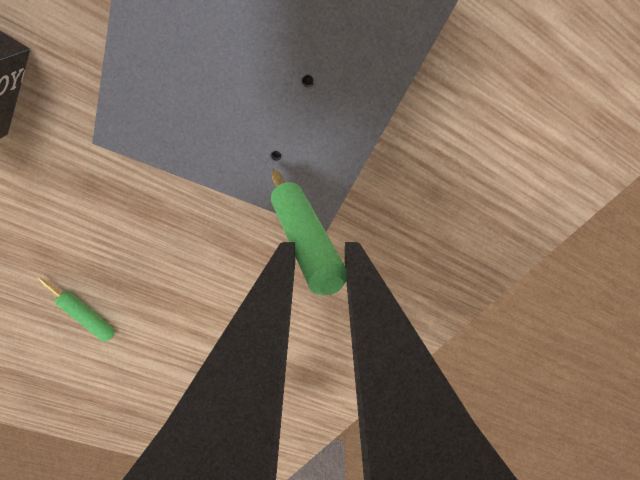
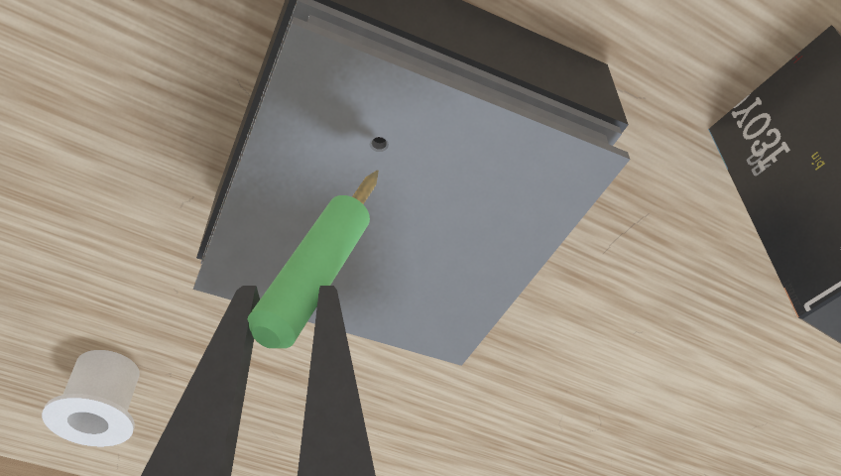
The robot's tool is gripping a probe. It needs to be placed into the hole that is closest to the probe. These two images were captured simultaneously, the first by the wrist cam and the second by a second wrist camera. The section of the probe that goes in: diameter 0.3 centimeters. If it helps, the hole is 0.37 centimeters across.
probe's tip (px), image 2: (377, 170)
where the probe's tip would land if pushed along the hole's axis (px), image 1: (275, 156)
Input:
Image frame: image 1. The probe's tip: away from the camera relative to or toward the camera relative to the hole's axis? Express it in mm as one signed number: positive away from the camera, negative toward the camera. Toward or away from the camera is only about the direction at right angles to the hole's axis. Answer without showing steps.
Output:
0
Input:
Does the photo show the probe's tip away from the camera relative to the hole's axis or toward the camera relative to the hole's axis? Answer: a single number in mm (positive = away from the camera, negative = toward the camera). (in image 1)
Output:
0
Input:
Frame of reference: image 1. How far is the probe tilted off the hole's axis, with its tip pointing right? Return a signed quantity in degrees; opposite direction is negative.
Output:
-19
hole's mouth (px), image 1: (276, 156)
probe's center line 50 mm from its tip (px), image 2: (278, 318)
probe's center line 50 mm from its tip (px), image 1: (324, 271)
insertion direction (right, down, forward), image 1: [0.00, -0.59, 0.81]
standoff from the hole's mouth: 10 mm
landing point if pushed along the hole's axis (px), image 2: (379, 144)
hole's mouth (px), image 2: (379, 144)
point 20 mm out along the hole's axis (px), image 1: (270, 184)
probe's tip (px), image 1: (273, 169)
